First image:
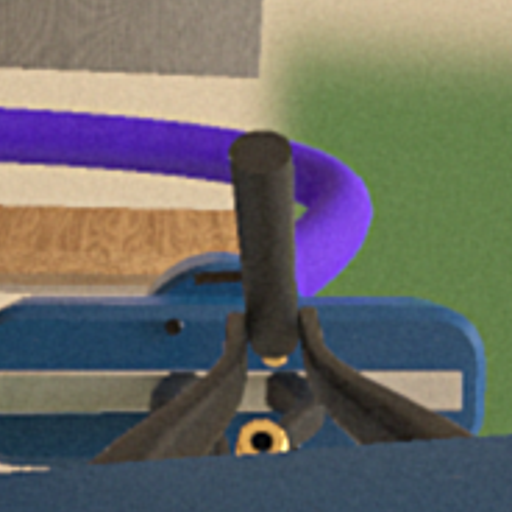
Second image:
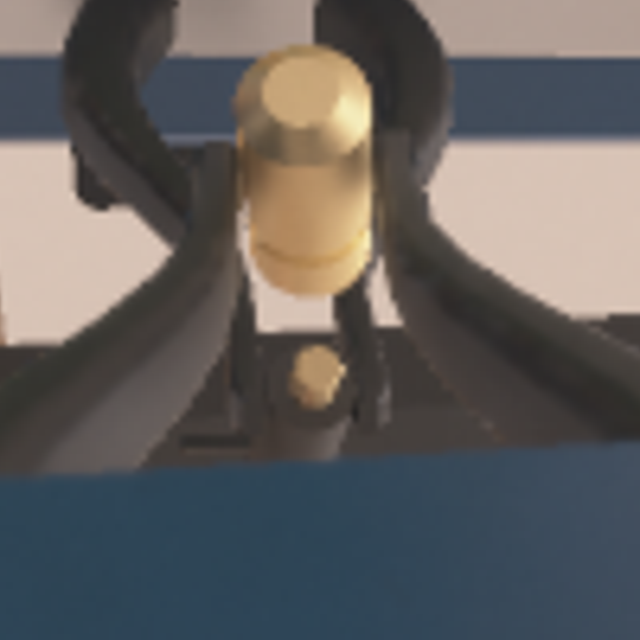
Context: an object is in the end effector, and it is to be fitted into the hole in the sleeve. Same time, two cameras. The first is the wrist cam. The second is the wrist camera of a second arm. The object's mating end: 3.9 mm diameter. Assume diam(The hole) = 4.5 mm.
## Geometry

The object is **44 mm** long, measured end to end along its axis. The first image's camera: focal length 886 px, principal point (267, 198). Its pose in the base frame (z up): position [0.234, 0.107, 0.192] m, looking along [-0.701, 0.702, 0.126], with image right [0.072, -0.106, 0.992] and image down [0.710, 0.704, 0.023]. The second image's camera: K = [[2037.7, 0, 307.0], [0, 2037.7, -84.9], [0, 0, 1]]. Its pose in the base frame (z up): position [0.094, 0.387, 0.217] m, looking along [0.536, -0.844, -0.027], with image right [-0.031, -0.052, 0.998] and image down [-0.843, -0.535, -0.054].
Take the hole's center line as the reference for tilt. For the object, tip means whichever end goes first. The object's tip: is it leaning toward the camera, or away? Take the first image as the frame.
away

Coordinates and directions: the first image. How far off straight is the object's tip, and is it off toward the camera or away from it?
2°, away from the camera

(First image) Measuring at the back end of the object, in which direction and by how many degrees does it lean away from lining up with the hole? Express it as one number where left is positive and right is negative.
+7°

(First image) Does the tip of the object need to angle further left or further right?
Further left
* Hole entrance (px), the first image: (262, 441)
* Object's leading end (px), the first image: (274, 356)
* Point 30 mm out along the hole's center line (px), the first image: (276, 341)
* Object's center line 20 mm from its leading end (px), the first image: (269, 275)
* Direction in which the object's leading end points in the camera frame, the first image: [0.05, 0.69, 0.72]
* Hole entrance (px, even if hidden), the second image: (310, 243)
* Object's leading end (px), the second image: (318, 367)
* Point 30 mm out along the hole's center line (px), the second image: (317, 383)
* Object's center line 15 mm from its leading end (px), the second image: (300, 425)
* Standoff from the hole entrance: 26 mm
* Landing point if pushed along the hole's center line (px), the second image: (311, 242)
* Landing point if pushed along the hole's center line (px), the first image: (262, 441)
